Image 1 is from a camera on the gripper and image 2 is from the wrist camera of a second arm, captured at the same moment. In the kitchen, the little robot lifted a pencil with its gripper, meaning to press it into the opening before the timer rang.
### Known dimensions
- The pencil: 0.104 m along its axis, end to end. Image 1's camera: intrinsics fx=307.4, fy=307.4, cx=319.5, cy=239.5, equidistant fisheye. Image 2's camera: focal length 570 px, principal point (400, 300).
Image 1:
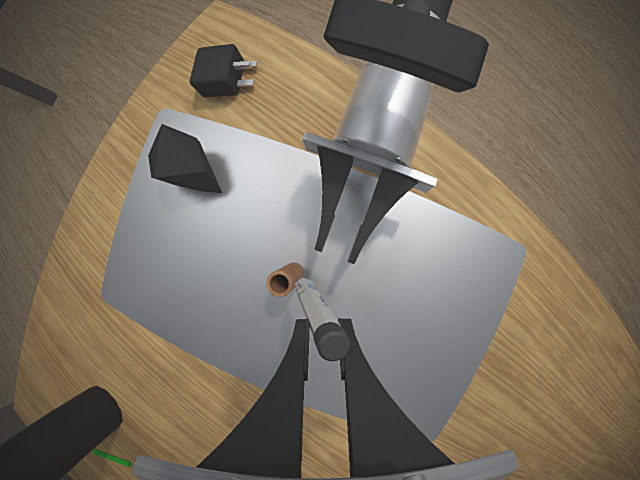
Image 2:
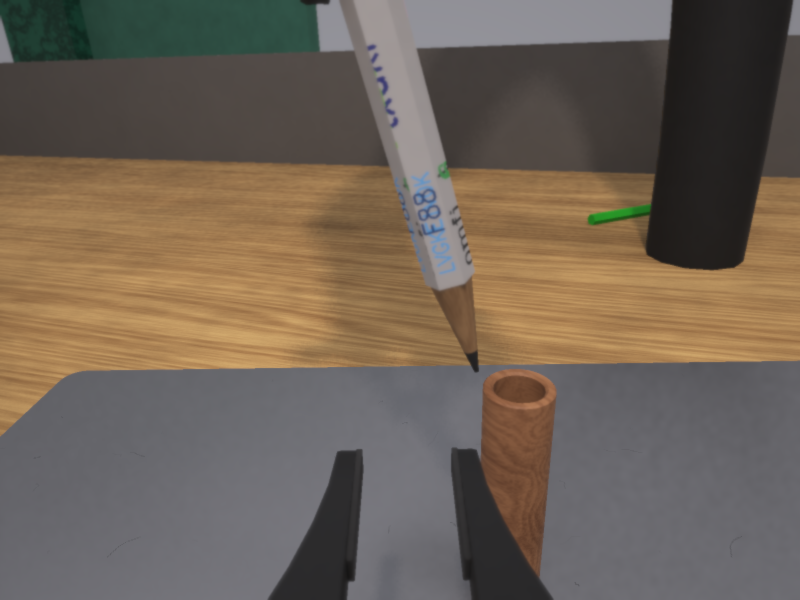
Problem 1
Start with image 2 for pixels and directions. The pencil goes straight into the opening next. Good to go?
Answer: No. Tilt the pencil's rear end 14 degrees right and 3 degrees to the far side, pivoting on its leading end. Shift the pencil 10.3 mm right and 13.6 mm to the far side. Then guide it straight in.
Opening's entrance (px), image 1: (279, 284)
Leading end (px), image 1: (299, 277)
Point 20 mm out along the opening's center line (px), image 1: (272, 289)
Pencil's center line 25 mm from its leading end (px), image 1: (304, 287)
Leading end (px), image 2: (476, 371)
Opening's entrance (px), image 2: (519, 386)
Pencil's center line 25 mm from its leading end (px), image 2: (448, 273)
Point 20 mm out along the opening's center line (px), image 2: (523, 316)
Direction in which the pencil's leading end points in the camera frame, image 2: [0.29, 0.87, 0.40]
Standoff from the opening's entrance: 12.1 mm
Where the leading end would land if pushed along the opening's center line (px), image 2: (475, 415)
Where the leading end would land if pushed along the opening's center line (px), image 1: (301, 275)
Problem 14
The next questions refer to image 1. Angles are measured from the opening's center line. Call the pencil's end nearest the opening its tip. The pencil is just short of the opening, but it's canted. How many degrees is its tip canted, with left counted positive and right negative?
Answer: +14°
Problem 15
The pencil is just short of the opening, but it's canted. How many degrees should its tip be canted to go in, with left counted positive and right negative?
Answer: -14°
